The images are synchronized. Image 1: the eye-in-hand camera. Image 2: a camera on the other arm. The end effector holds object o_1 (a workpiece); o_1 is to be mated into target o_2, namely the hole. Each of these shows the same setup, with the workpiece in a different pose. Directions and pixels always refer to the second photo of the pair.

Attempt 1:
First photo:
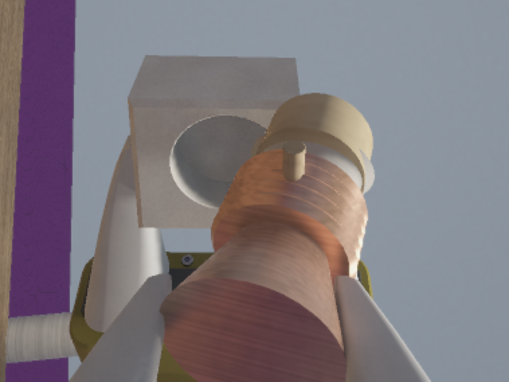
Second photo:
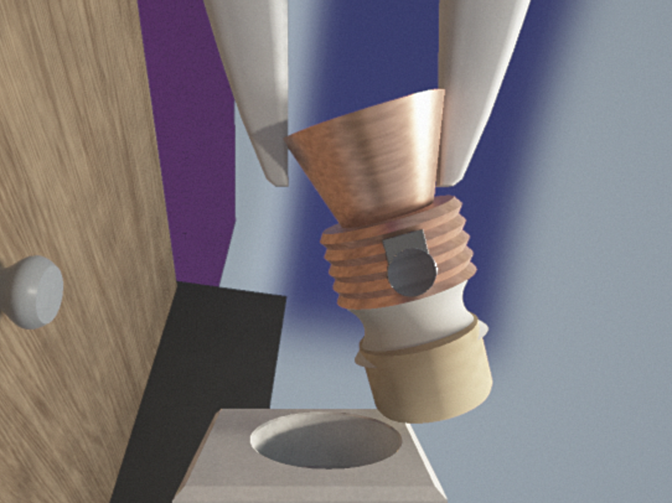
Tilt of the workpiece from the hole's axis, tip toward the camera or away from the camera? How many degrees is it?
Away, 7.4°
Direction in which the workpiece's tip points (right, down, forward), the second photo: [0.28, 0.94, 0.22]

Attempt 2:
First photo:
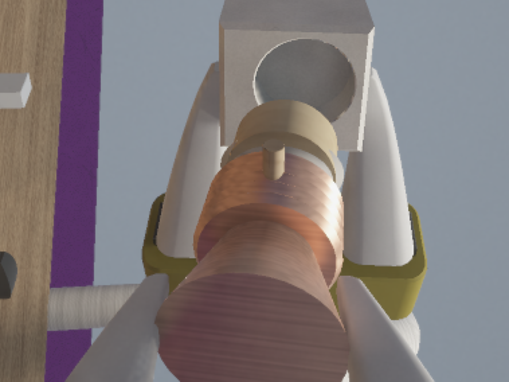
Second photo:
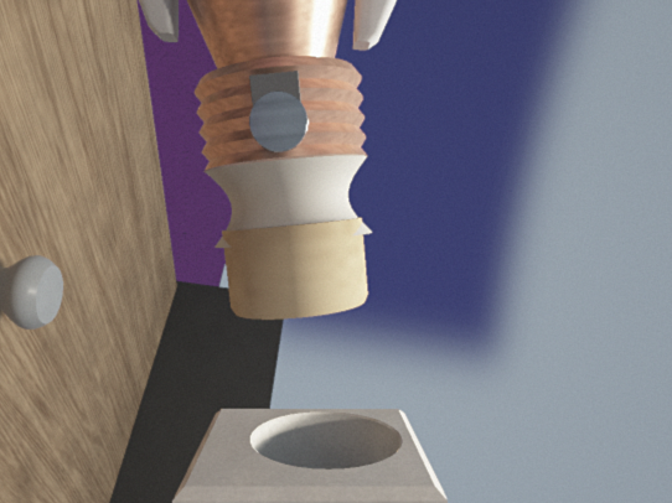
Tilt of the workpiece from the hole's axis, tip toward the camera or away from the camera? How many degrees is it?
Away, 1.3°
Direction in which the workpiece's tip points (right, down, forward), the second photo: [0.09, 0.98, 0.16]

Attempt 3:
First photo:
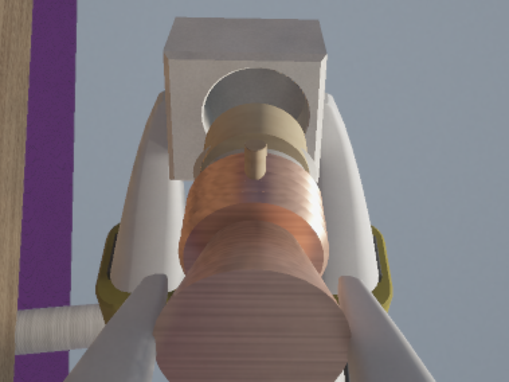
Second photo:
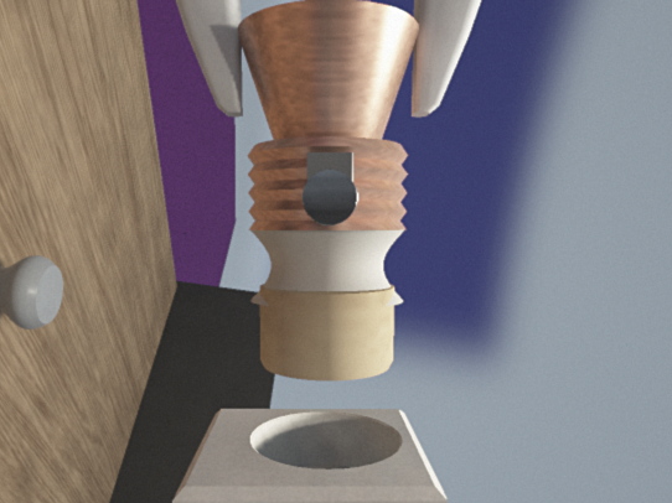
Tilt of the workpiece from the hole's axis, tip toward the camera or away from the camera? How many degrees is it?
0.0°
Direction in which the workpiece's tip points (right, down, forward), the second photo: [0.00, 0.99, 0.13]

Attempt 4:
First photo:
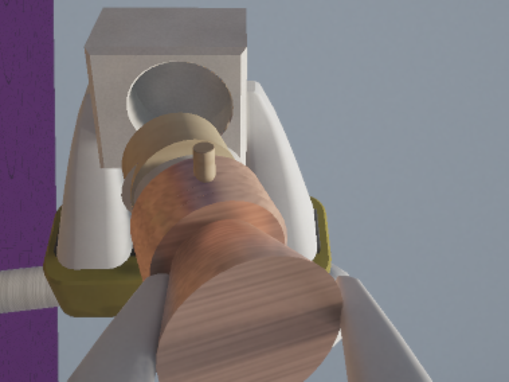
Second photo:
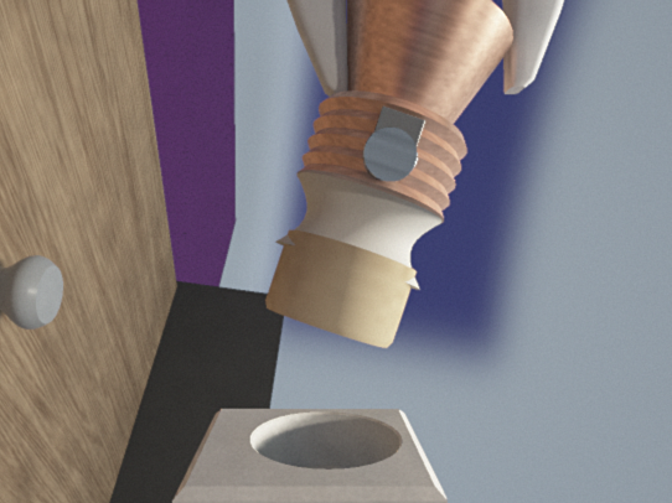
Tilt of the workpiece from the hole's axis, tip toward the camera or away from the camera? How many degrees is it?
Toward, 7.3°
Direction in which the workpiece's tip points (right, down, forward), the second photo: [-0.31, 0.95, 0.02]

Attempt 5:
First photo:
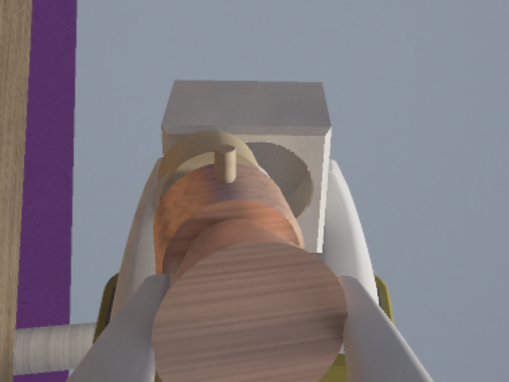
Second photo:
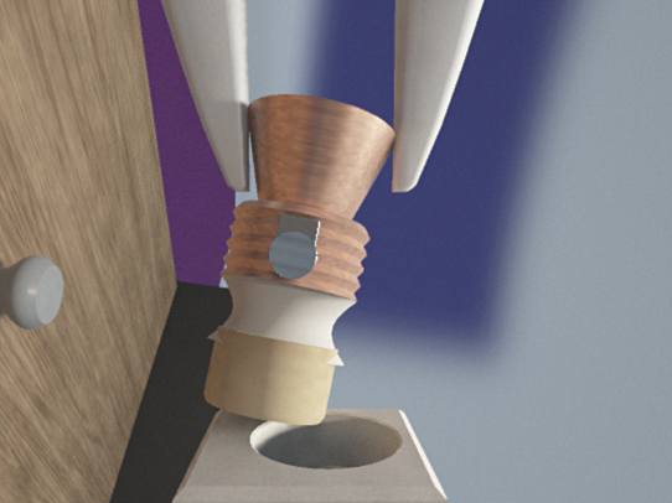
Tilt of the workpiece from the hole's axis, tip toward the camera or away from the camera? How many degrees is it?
Toward, 10.1°
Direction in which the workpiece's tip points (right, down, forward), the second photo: [-0.20, 0.98, -0.05]

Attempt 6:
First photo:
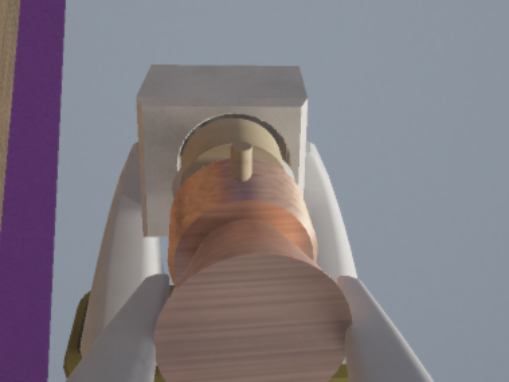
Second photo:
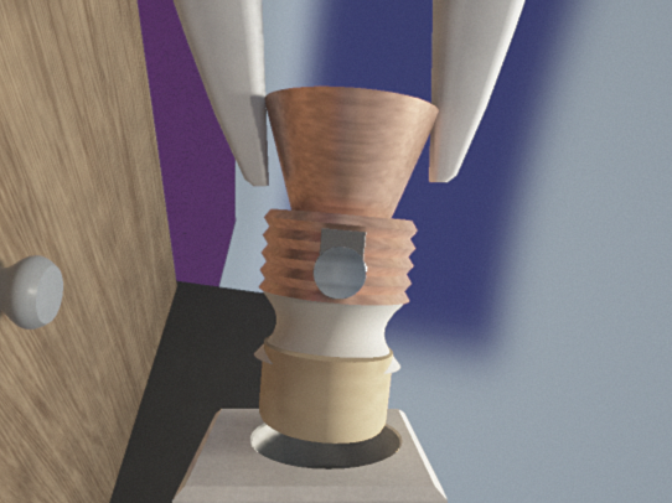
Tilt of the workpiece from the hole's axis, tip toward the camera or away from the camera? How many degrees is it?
Away, 0.2°
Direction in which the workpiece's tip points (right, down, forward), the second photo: [-0.09, 0.99, 0.14]
